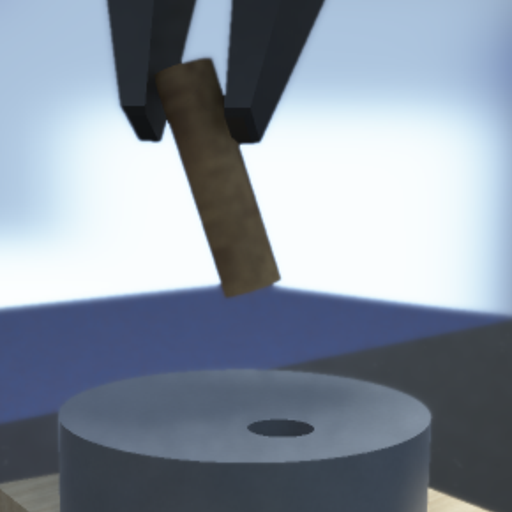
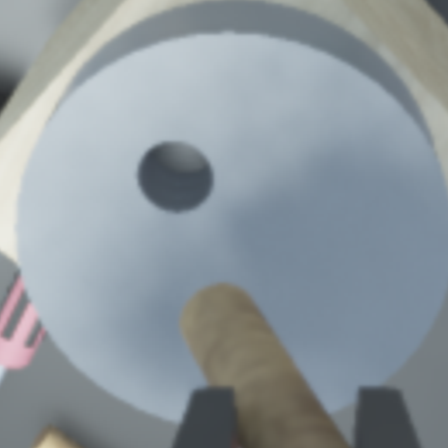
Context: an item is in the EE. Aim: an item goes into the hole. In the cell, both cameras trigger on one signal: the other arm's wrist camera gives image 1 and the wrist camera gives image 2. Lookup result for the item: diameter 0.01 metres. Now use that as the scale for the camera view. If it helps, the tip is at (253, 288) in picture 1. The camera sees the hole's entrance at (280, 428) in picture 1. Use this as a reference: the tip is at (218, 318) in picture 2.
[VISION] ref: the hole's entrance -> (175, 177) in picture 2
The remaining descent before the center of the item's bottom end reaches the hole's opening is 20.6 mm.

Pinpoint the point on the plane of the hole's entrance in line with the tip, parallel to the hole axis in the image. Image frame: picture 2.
(225, 244)
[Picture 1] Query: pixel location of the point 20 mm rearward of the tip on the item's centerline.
(216, 171)
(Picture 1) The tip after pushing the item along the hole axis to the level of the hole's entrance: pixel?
(252, 409)
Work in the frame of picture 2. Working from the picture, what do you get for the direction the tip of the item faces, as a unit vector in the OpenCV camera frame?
[-0.33, -0.51, 0.80]
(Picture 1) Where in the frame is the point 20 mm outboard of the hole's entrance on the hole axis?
(283, 301)
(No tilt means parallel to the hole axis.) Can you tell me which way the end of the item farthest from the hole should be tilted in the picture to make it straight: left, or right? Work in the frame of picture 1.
Right
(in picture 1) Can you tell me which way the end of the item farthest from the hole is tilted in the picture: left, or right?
Left
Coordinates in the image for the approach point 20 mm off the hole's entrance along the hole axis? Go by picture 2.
(161, 243)
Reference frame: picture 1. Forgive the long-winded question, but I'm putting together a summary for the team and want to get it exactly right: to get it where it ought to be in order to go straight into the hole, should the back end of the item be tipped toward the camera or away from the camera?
Toward
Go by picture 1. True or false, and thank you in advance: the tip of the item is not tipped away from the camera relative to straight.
True
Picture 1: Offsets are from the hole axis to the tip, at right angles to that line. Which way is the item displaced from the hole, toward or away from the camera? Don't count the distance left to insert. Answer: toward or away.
away
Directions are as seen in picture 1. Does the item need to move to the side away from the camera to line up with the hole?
No
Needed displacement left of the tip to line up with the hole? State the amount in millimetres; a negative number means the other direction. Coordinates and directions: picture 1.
-4.7
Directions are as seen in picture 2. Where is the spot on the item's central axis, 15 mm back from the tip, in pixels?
(253, 378)
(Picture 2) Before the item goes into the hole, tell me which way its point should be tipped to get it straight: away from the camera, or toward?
Toward
